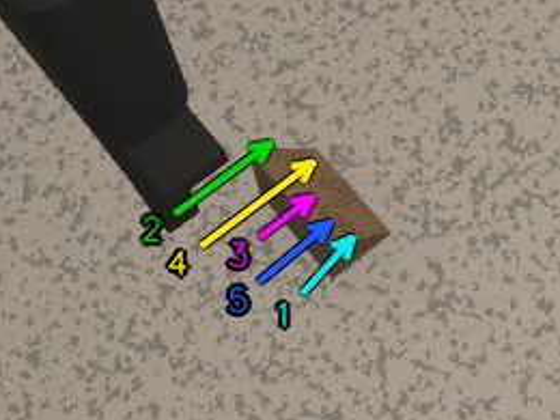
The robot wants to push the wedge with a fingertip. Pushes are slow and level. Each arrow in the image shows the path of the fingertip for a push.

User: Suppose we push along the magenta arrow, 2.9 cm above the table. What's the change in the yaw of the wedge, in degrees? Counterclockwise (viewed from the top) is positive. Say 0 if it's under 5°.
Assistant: 0
